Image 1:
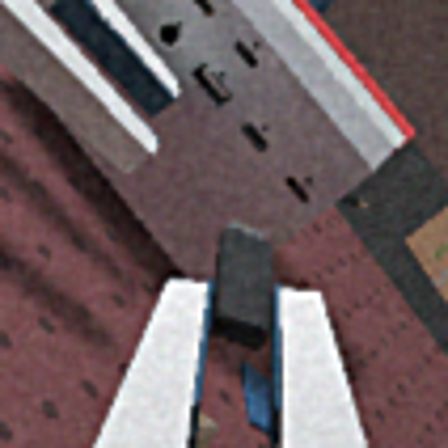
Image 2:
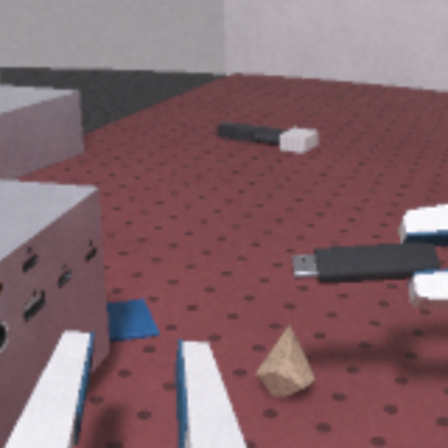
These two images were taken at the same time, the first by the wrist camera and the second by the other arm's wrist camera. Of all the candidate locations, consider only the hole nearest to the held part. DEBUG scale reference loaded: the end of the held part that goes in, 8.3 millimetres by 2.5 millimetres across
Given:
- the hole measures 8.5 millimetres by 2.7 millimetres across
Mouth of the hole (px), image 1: (297, 189)
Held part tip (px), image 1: (245, 231)
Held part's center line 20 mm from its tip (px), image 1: (243, 272)
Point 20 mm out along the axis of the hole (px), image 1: (281, 203)
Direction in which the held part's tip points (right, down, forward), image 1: [0.11, -0.35, 0.93]
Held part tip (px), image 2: (293, 267)
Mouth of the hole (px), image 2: (91, 254)
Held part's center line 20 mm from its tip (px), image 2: (358, 263)
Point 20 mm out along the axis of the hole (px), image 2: (148, 261)
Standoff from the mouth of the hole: 66.0 mm
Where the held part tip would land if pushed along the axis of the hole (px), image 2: (90, 243)
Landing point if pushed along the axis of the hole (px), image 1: (308, 180)
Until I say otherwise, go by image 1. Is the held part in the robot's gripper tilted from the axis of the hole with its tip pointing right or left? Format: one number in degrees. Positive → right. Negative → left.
-14
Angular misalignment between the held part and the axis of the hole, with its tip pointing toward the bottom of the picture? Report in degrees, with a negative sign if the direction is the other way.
-11
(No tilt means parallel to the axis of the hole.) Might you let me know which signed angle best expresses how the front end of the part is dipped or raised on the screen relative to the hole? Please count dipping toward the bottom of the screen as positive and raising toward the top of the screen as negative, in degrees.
-11°
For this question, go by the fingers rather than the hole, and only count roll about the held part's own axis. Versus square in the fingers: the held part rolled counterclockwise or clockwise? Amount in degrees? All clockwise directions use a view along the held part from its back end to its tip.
Hard to tell from this view: somewhere between 37 degrees clockwise and 3 degrees clockwise. A closer look or another angle would help.
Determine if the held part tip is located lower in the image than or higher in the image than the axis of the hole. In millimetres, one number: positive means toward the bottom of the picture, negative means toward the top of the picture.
-2.9
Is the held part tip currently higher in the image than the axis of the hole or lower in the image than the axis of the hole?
Higher
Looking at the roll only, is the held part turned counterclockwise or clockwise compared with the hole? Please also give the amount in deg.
Can't tell exactly from this view: probably between 2 degrees clockwise and 32 degrees counterclockwise. A closer look or another angle would help.
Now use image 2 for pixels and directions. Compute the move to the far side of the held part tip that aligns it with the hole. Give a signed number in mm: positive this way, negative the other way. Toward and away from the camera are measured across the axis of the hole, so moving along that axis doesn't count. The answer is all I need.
+1.9
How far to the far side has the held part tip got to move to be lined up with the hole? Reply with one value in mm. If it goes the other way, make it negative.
+1.9
